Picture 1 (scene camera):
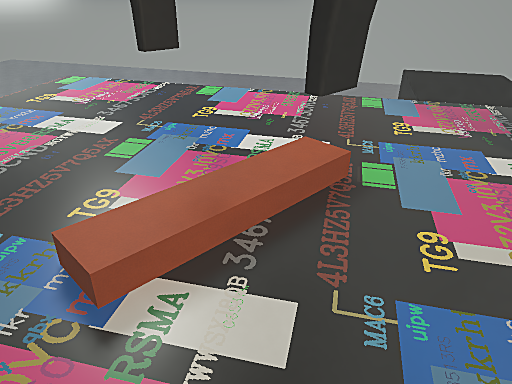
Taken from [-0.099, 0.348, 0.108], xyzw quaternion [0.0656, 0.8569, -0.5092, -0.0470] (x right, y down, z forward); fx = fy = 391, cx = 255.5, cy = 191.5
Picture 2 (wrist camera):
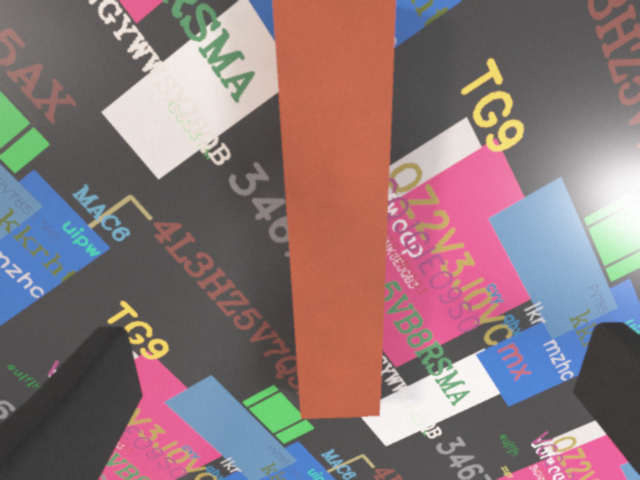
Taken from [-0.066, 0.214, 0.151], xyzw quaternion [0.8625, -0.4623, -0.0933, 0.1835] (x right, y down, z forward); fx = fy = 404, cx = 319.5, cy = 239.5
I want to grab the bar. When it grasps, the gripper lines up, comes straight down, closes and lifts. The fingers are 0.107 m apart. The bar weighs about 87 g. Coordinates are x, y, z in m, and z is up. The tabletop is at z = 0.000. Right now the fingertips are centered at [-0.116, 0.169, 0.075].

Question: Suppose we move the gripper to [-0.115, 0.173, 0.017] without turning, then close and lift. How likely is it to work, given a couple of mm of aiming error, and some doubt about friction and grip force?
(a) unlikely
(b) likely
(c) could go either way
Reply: c
